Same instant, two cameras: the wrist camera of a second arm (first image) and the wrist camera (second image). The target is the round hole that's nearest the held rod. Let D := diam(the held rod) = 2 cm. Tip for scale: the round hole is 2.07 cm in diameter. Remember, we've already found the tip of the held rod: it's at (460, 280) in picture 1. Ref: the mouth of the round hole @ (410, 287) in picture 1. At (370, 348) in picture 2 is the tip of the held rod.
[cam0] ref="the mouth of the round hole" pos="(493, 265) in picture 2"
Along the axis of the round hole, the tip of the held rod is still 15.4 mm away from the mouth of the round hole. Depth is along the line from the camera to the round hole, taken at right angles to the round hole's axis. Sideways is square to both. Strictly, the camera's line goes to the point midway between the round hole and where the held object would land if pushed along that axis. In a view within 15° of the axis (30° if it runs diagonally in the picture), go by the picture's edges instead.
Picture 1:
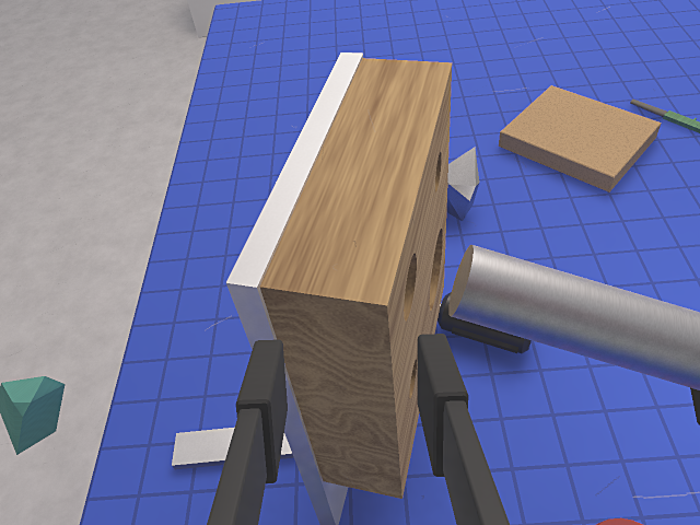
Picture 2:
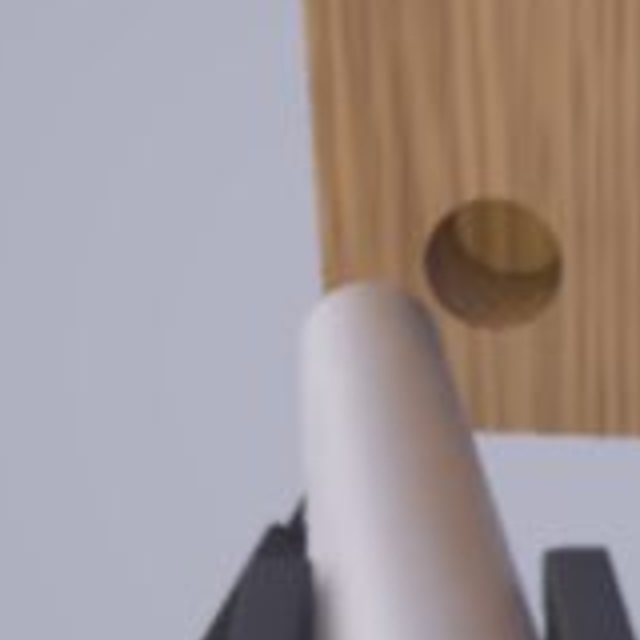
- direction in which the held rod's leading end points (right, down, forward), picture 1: [-0.96, -0.28, 0.01]

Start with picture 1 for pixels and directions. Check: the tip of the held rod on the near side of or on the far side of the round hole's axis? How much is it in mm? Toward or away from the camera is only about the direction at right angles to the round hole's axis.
17 mm to the near side

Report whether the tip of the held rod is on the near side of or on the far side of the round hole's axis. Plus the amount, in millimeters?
17 mm to the near side
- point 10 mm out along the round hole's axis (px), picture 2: (484, 287)
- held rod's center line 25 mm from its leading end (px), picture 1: (550, 307)

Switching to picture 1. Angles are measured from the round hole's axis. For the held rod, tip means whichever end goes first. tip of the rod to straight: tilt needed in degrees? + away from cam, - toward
+13°

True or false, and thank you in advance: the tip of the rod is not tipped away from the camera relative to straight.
True
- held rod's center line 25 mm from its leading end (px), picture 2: (382, 415)
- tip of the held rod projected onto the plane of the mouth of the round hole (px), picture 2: (391, 312)
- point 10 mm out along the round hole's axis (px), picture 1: (443, 291)

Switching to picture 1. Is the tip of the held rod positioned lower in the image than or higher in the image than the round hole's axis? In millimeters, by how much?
4 mm higher
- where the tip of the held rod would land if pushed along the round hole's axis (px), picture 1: (404, 272)

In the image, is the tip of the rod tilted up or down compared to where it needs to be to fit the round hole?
up

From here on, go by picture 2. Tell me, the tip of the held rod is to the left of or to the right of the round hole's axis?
left

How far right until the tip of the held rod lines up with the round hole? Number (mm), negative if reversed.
11
